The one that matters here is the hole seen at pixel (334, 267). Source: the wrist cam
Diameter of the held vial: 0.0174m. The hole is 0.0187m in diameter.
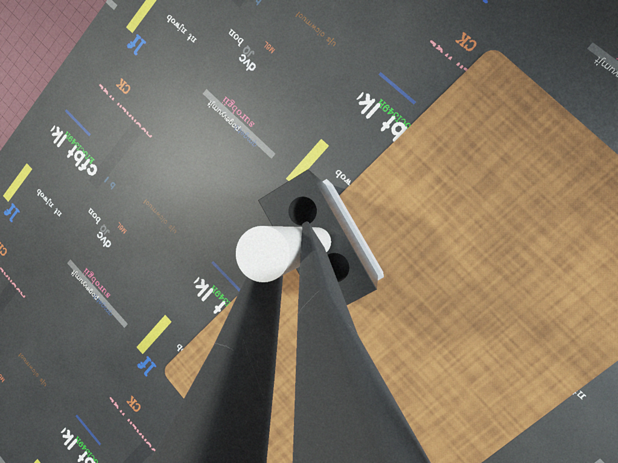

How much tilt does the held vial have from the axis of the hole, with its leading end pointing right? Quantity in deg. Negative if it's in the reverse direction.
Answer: -1
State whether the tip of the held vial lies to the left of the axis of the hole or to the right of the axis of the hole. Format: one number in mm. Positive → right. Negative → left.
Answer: -9
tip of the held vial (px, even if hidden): (316, 241)
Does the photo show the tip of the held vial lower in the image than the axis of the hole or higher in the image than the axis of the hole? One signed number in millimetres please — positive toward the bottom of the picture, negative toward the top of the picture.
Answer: -17
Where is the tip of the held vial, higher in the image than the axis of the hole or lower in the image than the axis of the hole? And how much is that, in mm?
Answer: higher, 17 mm
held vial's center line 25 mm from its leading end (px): (309, 243)
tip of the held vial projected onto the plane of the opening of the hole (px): (319, 241)
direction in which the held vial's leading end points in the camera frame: [0.19, -0.03, 0.98]
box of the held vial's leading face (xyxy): [304, 229, 329, 254]
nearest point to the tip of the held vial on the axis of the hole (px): (332, 269)
